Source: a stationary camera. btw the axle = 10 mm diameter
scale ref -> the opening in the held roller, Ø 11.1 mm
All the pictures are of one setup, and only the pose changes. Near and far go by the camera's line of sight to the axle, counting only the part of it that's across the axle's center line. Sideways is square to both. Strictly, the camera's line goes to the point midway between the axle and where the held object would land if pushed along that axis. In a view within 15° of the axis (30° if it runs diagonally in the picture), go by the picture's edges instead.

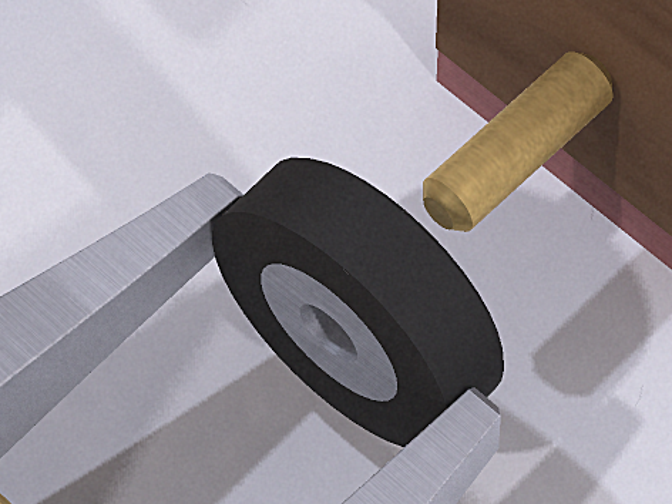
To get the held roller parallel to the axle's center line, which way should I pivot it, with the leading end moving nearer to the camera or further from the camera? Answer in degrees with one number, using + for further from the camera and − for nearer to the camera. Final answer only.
-1
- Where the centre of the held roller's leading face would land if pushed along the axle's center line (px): (436, 229)

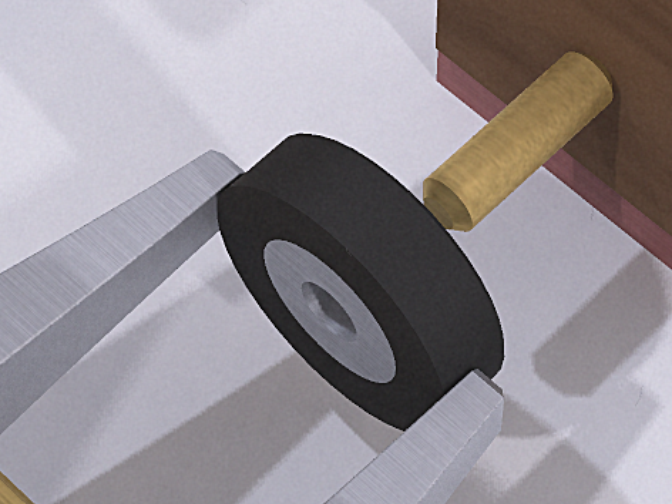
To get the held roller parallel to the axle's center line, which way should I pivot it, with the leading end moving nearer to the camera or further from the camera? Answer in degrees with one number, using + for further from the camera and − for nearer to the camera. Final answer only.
0
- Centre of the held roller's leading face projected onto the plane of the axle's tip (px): (438, 213)
